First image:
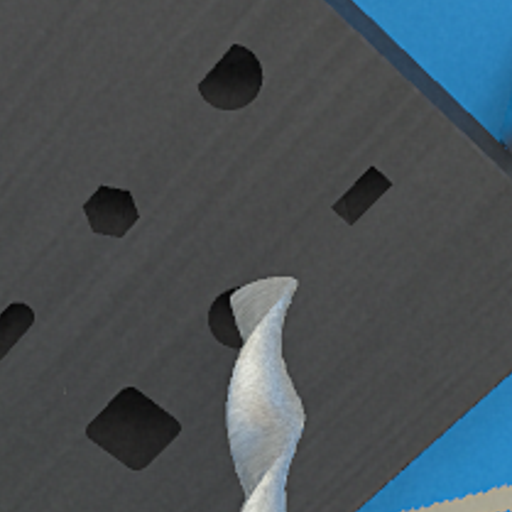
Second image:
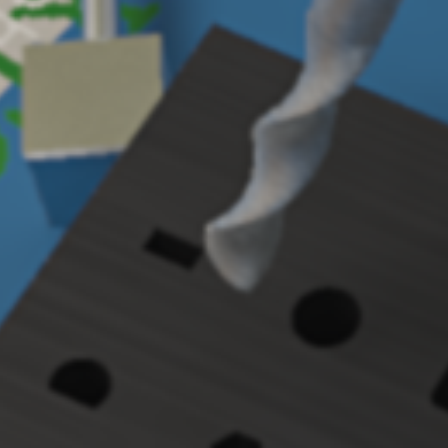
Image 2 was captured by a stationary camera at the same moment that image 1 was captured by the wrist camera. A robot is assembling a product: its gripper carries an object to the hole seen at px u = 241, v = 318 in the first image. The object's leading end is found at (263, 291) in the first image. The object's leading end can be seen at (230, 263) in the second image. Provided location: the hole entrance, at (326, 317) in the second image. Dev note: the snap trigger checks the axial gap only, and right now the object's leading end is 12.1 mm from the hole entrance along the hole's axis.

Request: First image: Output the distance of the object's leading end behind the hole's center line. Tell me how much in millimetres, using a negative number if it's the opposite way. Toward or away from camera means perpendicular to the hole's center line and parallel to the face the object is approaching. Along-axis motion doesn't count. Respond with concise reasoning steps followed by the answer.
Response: The first image: leading end at (263, 291), hole at (241, 318)
The second image: leading end at (230, 263), hole at (326, 317)
Let g be the gap along the axis, d the offset away from the first image's camera, and s the offset to the right in the first image
s ≈ 2.6 mm
In the first image it looks -2.6 mm out along the axis: 0.41 g + 0.91 d - 0.02 s = -2.6
In the second image it looks 7.6 mm out along the axis: 0.51 g + 0.1 d + 0.85 s = 7.6
Solving: g = 12.2 mm, d = -8.3 mm
So: -8.3

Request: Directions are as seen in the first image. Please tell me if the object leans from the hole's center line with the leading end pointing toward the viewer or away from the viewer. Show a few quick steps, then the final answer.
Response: If it were straight, the object would be seen about 23° from end-on
It's seen about 46° from end-on
Its rear end leans 46 - 23 = 23° away from the viewer, so its leading end points toward the viewer
So: toward
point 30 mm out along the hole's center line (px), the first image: (250, 450)
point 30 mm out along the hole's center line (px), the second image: (293, 168)
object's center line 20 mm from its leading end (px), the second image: (282, 155)
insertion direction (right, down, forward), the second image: [-0.05, 0.45, 0.89]
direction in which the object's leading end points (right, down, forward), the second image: [-0.43, 0.49, 0.76]
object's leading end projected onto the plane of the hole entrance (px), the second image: (245, 320)
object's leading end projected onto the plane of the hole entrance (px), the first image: (259, 247)

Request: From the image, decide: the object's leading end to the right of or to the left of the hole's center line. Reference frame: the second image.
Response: left

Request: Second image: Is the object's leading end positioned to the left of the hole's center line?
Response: yes
